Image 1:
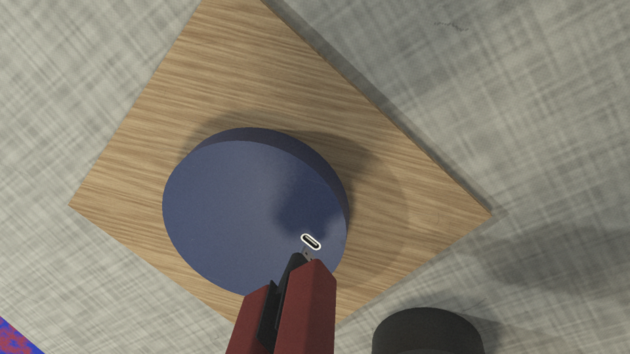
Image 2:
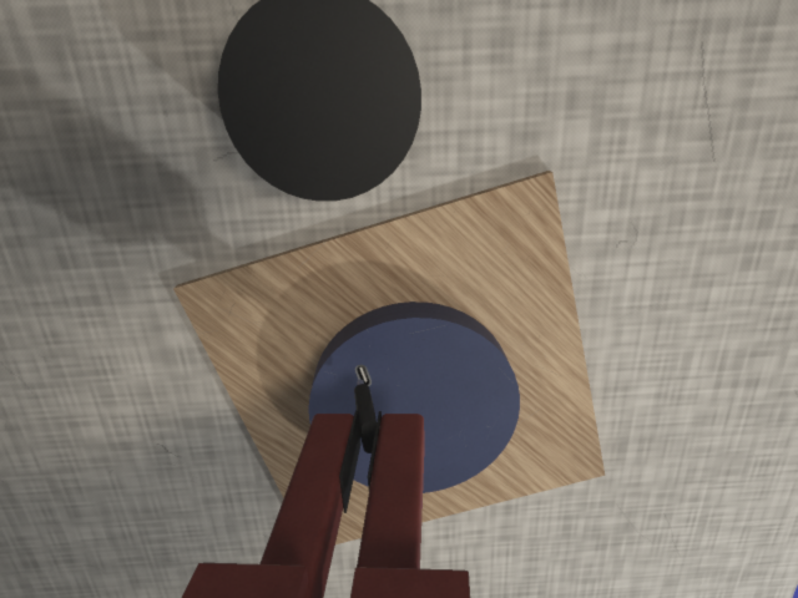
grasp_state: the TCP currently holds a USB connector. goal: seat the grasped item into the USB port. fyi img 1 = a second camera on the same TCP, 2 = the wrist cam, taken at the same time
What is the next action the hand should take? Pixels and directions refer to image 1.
Swing the USB connector's tail end 4.6 degrees to the right and 6.1 degrees toward the viewer, pivoting on its tip. Roll it 13.9 degrees anticlockwise, as seen from its tail end. Shift the USB connector 0.1 cm away from the viewer. Then guide it straight in.
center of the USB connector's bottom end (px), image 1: (308, 252)
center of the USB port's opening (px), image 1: (310, 241)
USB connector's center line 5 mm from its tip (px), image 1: (305, 260)
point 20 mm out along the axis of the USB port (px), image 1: (302, 271)
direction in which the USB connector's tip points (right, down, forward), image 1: [0.26, -0.53, 0.81]
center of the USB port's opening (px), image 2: (363, 375)
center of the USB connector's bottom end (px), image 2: (360, 388)
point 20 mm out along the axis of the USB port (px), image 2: (362, 406)
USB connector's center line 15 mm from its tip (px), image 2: (365, 412)
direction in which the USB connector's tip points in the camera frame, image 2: [-0.17, -0.37, 0.91]
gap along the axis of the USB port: 0.8 cm
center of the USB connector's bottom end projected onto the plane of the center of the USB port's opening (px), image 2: (361, 376)
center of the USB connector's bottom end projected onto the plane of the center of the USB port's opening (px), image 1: (312, 240)
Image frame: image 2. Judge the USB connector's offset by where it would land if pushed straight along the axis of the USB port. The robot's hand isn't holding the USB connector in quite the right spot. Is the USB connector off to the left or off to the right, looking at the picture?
It's off to the left.
